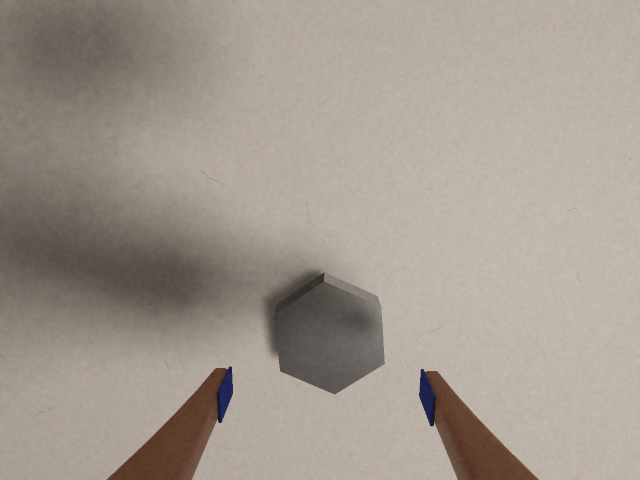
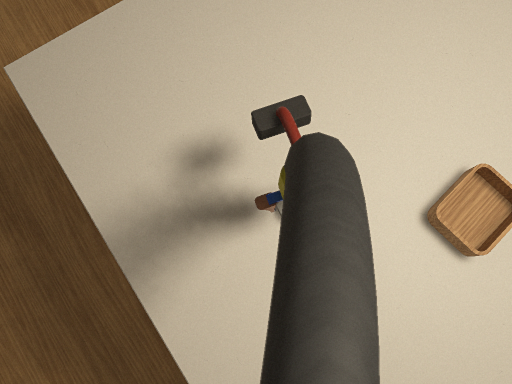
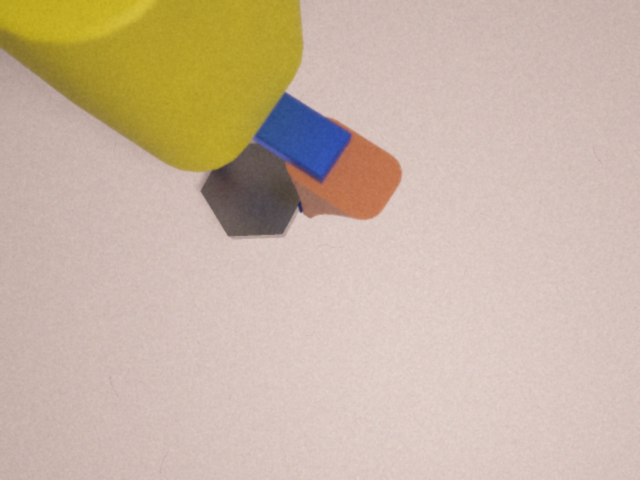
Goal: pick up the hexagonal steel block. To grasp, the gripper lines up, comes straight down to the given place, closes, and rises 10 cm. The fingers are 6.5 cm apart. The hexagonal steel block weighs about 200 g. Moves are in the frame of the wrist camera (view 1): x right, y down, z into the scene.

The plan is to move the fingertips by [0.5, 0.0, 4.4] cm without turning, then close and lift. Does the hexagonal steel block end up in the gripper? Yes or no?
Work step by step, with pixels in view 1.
Open fingertips: [264, 345] and [405, 347]
Their height above the table: 0.7 cm
Way in: clear.
The fingers overlap it by 0.6 cm from their tips.
Width at the pads: 4.7 cm
Once gripped, the pads press on it head-on.
Weight: about 200 g
Center of mass: [329, 333], 0.6 cm horizontally from the middle of where it's gripped
The pads can hold that.
Answer: Yes
